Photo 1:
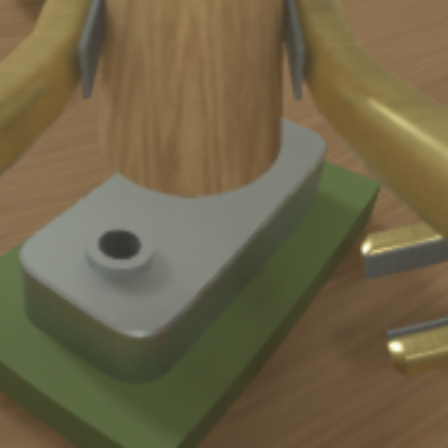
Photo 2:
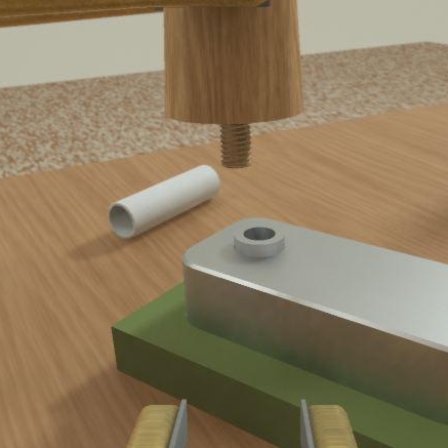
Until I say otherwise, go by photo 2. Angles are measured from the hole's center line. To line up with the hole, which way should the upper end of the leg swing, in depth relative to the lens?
Toward the lens
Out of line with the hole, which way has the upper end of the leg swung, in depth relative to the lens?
Away from the lens
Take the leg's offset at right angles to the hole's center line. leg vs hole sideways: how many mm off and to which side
4.3 mm, left
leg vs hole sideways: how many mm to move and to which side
4.3 mm, right
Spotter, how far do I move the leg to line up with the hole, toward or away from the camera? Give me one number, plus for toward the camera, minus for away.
-9.5 mm
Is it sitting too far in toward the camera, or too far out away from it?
Too far in toward the camera
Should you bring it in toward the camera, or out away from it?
Out away from it
